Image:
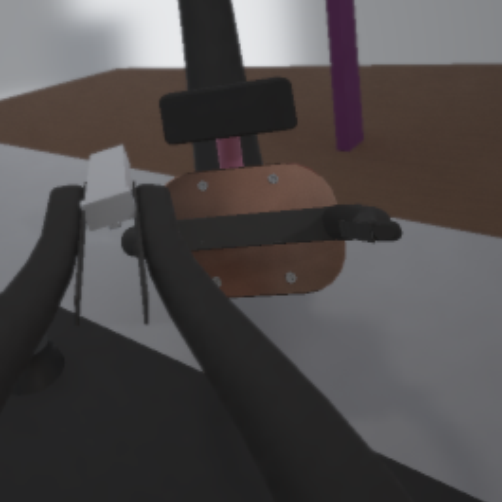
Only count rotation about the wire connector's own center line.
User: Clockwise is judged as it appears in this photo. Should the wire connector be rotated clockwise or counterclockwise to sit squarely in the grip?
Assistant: clockwise
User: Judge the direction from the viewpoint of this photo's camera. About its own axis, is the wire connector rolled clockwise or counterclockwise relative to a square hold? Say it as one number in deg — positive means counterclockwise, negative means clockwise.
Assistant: 18
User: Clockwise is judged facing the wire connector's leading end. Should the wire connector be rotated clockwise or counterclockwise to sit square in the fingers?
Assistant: counterclockwise
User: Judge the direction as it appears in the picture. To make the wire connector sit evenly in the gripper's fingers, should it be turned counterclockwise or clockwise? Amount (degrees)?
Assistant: 18° clockwise
